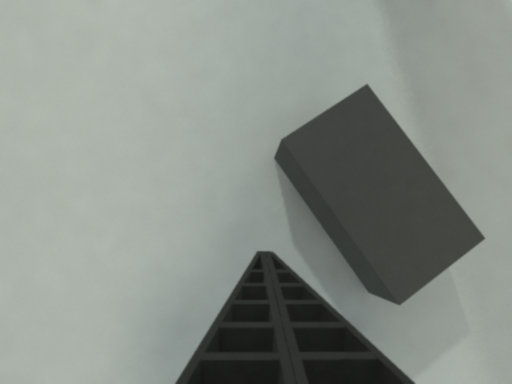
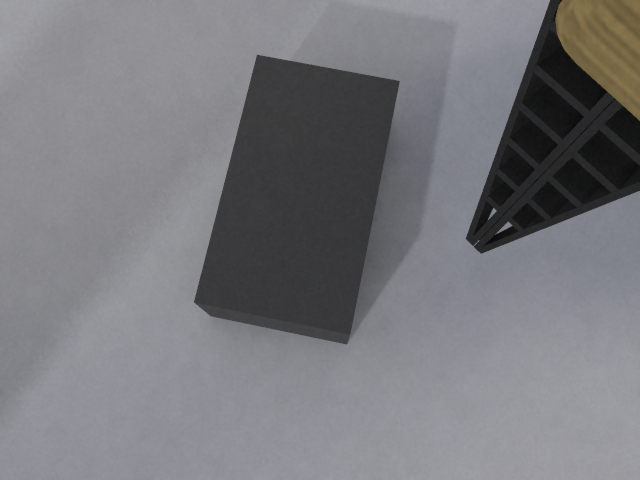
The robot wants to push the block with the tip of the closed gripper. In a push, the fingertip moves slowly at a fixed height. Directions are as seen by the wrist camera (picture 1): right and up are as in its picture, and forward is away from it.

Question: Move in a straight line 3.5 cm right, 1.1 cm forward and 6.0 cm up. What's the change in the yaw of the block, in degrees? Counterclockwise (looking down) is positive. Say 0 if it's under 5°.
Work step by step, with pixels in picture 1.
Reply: The push goes from [264, 258] to [342, 118].
In picture 1, it goes mostly up.
The center of mass is at [367, 193]. Projected to the push's height, it's at [375, 191].
The push's line passes left of the center of mass.
Pushing up, left of the center of mass, turns it clockwise.
Answer: -36
